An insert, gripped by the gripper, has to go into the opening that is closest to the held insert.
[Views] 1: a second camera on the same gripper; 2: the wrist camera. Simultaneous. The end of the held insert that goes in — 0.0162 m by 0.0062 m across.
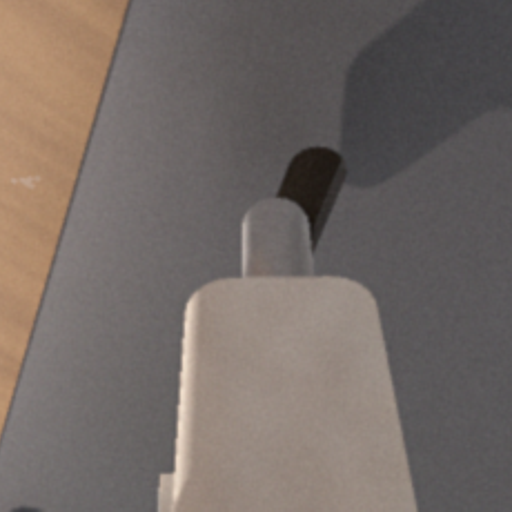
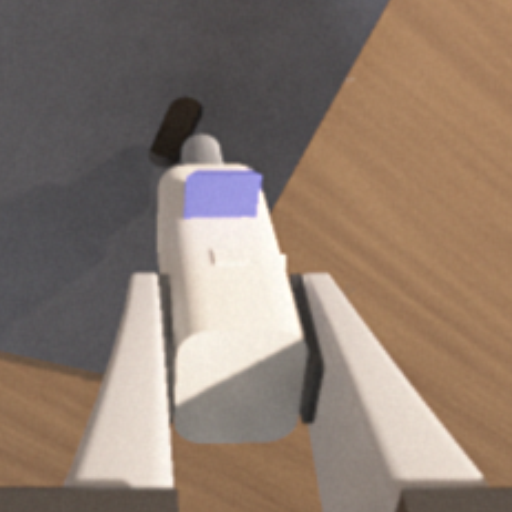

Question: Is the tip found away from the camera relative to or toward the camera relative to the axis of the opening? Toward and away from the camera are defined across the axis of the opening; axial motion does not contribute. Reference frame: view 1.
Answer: toward
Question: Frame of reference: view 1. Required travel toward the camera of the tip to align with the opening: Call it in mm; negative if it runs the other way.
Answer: -1.6
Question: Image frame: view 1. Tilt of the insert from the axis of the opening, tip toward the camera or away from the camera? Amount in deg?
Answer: 3 deg toward
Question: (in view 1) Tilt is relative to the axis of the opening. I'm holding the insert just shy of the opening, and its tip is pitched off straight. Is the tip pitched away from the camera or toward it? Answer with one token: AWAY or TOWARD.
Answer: TOWARD
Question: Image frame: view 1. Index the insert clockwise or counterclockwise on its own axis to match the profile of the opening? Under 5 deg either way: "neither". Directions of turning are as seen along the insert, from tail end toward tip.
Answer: clockwise
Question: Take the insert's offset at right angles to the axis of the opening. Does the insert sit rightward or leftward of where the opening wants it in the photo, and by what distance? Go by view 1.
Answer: Leftward, 3.3 mm
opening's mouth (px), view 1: x=301, y=209
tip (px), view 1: x=275, y=260
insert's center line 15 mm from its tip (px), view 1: x=283, y=395
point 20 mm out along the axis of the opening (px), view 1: x=321, y=353
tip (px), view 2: x=198, y=172
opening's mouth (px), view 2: x=175, y=133
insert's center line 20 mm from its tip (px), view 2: x=213, y=249
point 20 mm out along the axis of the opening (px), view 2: x=183, y=206
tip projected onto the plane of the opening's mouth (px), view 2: x=194, y=138
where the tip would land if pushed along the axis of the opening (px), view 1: x=269, y=199
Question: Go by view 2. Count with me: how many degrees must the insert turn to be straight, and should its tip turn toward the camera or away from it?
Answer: 3 degrees, toward the camera.
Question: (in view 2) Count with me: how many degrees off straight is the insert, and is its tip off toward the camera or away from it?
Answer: 3 degrees, away from the camera.
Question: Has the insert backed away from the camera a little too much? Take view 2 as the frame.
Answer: Yes
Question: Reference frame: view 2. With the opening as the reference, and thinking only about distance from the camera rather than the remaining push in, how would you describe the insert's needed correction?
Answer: Closer to the camera
